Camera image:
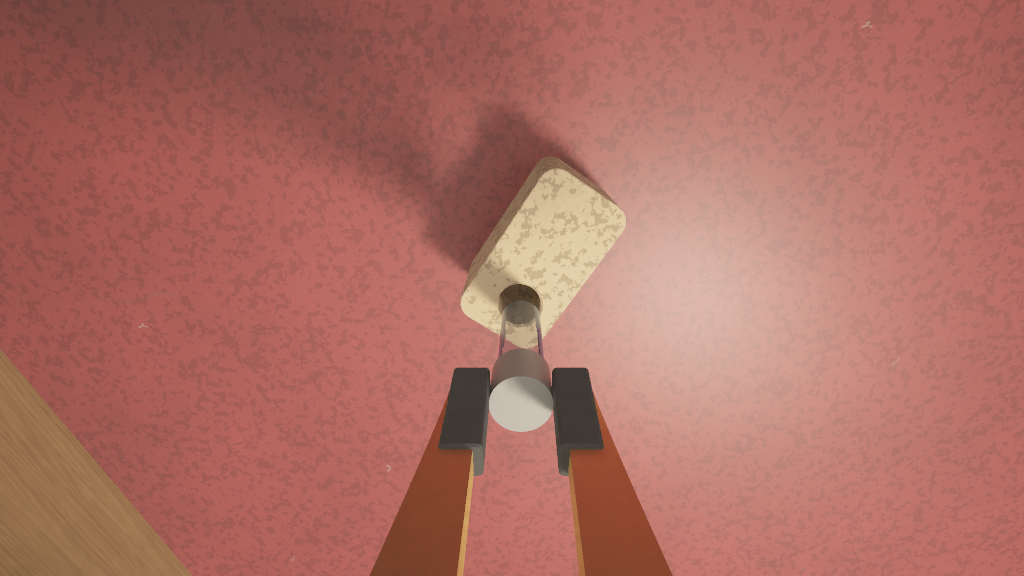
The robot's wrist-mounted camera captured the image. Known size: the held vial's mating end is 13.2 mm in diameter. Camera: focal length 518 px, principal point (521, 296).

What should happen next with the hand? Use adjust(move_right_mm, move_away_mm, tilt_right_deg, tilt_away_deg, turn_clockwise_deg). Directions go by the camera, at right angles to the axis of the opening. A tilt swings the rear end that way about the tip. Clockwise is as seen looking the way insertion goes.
adjust(-0.7, 0.4, 0, 0, 0)
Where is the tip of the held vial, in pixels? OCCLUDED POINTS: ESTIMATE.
(520, 317)
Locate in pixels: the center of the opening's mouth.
(519, 305)
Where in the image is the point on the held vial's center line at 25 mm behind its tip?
(521, 350)
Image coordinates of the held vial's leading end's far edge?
(520, 332)
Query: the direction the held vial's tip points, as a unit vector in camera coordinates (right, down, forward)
[0.00, -0.36, 0.93]
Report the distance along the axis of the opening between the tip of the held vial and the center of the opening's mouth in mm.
11.8 mm
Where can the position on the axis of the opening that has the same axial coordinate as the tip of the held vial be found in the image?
(518, 318)
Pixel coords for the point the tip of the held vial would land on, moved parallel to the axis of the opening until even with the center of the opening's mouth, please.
(520, 304)
